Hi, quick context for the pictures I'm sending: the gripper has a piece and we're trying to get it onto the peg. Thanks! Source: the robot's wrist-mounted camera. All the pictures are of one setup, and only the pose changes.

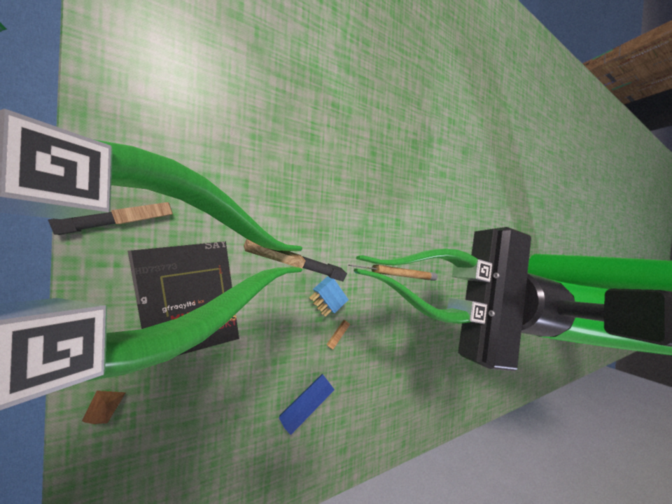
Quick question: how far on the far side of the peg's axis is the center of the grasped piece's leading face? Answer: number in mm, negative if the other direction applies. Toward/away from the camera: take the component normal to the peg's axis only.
5.4

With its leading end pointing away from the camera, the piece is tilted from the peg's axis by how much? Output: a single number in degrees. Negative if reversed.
4

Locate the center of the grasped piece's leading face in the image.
(342, 274)

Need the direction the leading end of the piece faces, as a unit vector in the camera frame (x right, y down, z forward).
[0.80, 0.30, 0.52]

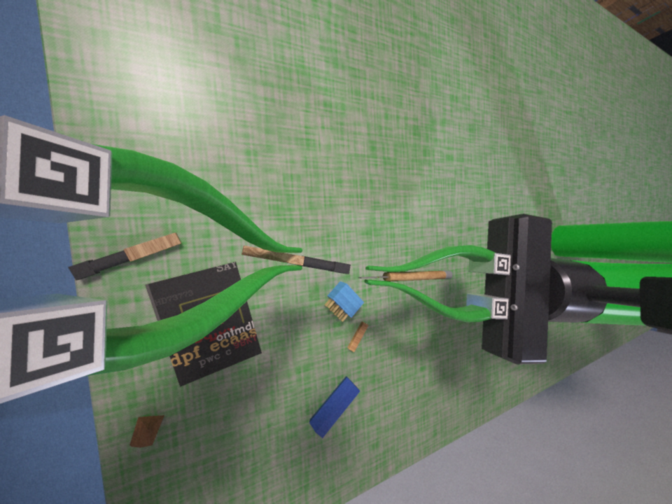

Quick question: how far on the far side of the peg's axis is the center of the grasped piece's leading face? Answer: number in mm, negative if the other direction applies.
5.5

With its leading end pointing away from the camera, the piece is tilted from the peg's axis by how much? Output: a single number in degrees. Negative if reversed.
1

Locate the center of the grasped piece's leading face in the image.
(346, 269)

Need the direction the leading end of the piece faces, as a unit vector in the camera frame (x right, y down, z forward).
[0.89, 0.19, 0.41]

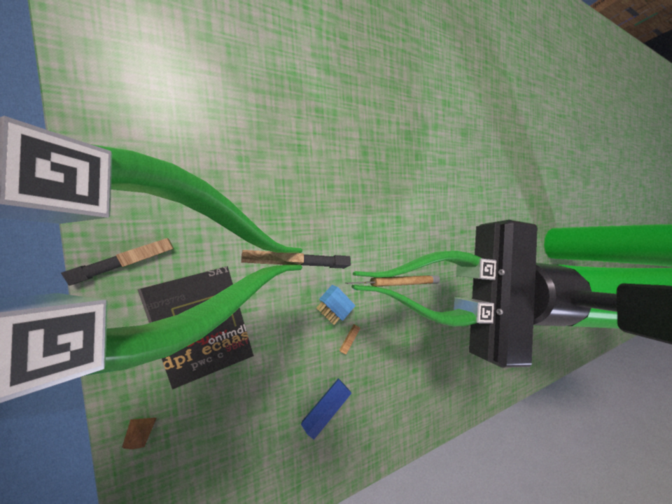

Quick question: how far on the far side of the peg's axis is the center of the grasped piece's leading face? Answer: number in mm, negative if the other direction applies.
-2.8

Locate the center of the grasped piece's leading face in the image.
(347, 262)

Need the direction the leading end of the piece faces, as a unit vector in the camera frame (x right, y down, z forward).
[0.91, 0.07, 0.42]

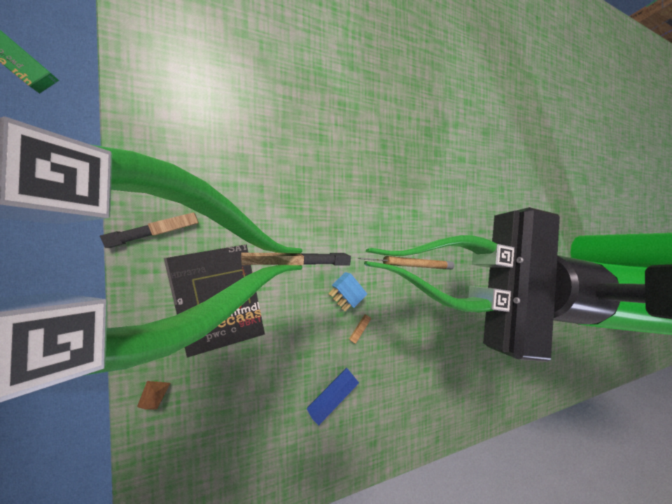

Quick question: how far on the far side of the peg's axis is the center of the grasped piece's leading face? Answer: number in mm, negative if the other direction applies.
-0.9

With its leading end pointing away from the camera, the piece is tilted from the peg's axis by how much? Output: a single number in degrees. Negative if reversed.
4

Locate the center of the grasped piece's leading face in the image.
(347, 259)

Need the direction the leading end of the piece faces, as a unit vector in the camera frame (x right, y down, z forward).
[0.91, 0.02, 0.42]

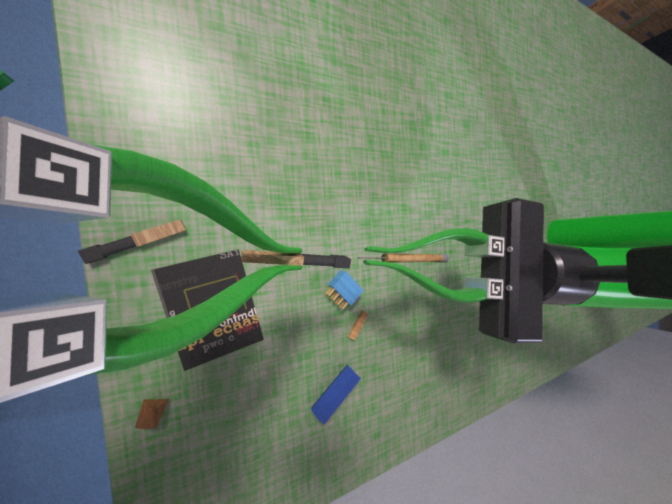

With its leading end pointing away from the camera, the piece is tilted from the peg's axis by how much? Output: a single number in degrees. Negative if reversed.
0

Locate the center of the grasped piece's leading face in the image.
(347, 261)

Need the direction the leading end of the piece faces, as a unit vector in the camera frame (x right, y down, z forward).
[0.91, 0.07, 0.41]

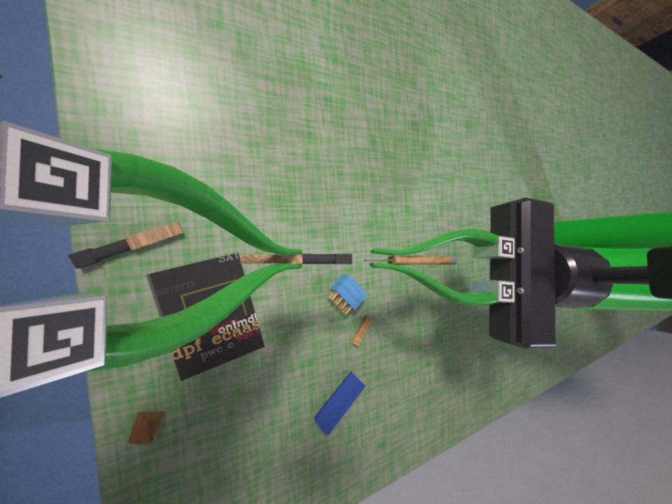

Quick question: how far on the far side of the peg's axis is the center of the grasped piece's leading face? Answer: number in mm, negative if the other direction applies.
4.0

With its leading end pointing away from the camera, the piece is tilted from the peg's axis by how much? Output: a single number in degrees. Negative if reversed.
-8

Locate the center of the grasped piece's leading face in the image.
(349, 259)

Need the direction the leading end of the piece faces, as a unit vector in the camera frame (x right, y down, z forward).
[0.96, 0.01, 0.29]

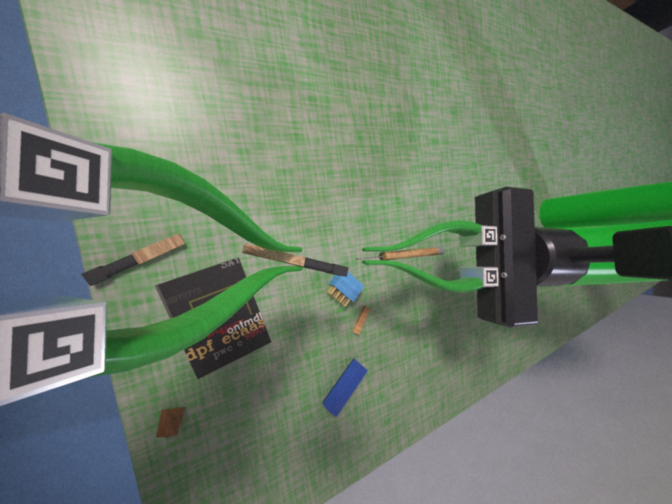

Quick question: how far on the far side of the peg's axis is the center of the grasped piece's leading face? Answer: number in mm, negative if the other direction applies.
-0.2

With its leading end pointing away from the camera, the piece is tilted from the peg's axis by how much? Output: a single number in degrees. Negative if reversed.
7

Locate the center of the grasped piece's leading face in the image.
(343, 271)

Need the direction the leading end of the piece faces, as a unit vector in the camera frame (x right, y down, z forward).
[0.84, 0.23, 0.49]

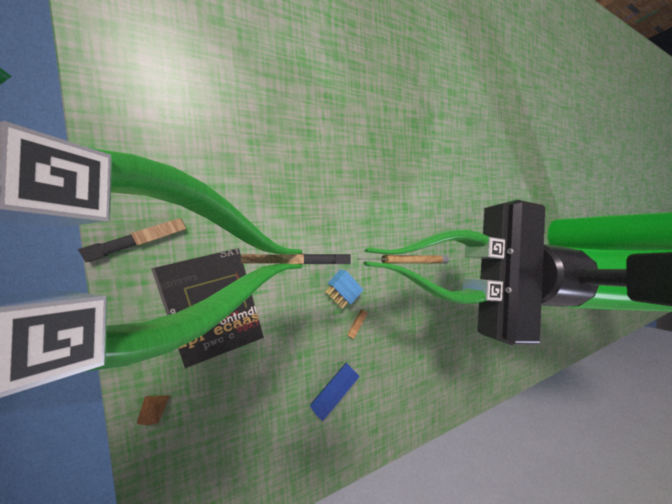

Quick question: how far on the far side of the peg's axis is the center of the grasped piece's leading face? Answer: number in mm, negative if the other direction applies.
0.0

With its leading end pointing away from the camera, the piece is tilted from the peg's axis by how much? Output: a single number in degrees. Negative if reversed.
0

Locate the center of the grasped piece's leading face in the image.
(347, 259)

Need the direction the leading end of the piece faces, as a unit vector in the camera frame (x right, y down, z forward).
[0.91, 0.02, 0.42]
